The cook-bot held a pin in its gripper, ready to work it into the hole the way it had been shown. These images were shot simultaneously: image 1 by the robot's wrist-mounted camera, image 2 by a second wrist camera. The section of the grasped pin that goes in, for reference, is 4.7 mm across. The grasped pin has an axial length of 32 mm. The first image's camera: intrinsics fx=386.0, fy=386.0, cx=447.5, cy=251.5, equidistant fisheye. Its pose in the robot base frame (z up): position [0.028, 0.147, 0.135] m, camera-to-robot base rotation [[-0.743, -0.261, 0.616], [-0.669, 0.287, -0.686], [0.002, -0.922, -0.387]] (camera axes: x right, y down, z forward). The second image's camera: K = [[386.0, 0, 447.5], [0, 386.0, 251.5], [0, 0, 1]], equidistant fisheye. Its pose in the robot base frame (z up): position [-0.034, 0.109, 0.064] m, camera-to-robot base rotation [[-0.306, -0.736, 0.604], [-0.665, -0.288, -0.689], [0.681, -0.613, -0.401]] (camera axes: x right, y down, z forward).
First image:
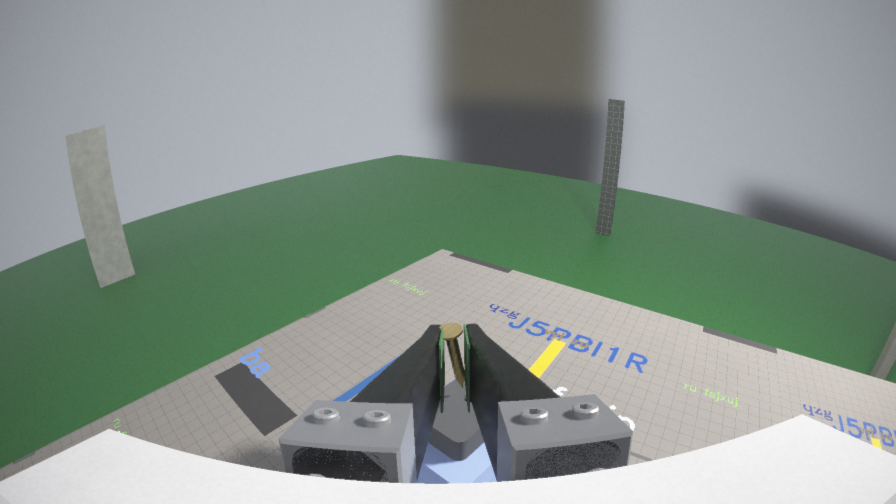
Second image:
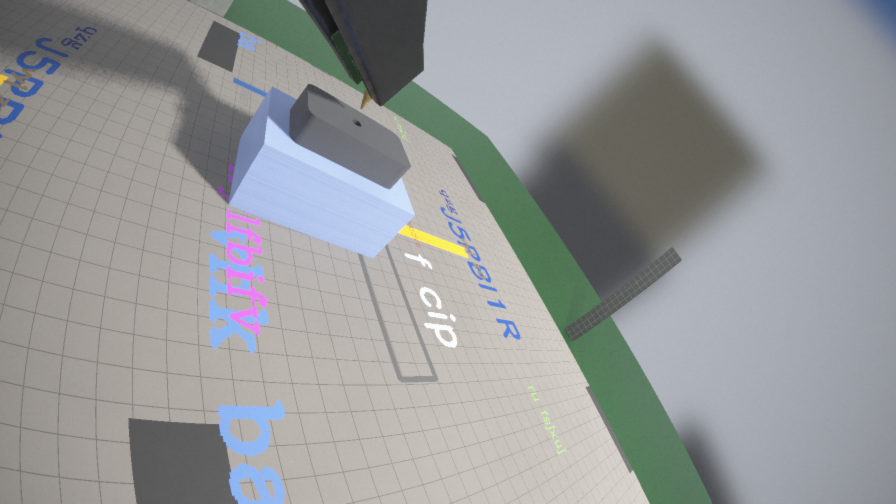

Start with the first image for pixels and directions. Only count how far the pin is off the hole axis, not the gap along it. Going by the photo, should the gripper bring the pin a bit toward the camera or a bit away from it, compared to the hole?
A bit toward the camera, 2.0 mm.
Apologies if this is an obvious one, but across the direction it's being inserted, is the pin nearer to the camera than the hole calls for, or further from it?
further
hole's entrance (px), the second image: x=356, y=122
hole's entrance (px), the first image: x=469, y=398
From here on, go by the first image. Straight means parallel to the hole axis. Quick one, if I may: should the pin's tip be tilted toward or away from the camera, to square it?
Toward
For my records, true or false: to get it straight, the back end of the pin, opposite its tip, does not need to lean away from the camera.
False
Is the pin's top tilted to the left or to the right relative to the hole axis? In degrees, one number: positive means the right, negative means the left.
-10.6
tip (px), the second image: x=361, y=109
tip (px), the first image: x=462, y=387
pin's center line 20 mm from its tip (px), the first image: x=454, y=353
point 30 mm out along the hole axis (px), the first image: x=472, y=344
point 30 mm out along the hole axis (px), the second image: x=404, y=65
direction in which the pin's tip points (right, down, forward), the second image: [-0.54, 0.73, 0.42]
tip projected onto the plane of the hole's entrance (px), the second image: x=354, y=117
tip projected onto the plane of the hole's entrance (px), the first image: x=462, y=394
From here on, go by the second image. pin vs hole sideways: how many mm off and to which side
1.9 mm, left
